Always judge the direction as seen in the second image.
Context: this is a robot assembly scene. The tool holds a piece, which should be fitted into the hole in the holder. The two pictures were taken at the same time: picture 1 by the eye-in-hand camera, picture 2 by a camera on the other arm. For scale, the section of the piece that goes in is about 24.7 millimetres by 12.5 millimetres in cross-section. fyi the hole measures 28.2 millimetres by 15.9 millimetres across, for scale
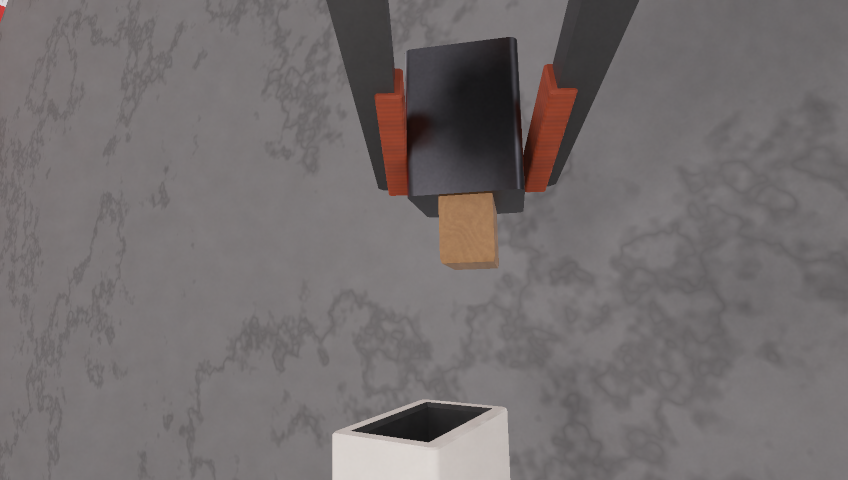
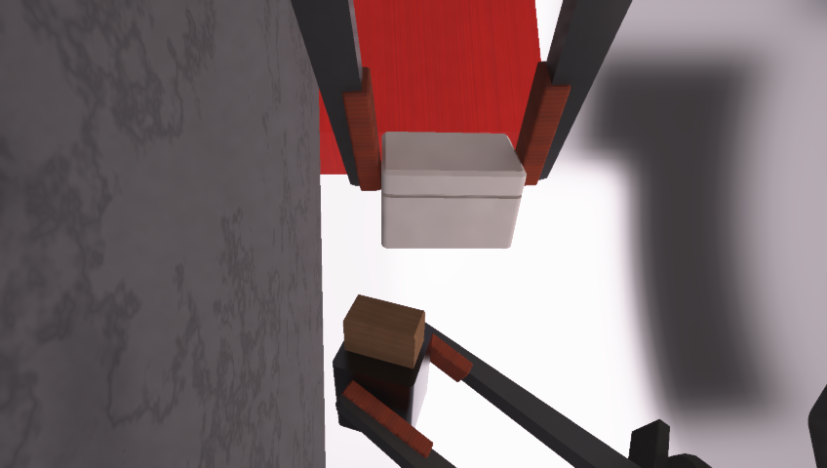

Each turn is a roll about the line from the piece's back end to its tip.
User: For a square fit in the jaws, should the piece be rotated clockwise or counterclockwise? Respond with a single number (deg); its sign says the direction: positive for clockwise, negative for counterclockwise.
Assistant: 10
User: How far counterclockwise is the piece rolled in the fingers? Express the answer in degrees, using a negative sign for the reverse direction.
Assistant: 10
